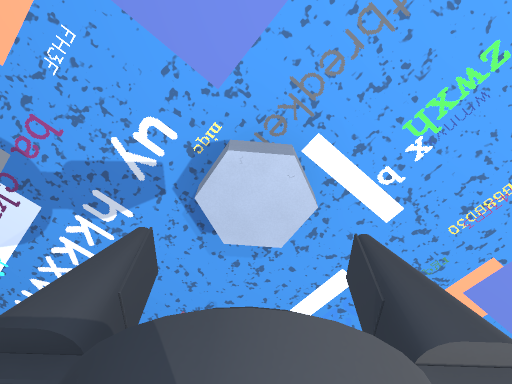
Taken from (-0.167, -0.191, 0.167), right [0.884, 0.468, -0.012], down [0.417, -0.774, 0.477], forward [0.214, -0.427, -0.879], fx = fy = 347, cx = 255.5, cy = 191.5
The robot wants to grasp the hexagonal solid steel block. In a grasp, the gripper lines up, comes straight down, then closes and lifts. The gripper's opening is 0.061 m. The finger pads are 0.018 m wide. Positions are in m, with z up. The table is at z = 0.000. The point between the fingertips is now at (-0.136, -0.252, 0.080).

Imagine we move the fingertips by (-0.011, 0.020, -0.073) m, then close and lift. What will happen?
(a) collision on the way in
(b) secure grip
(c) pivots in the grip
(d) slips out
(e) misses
e
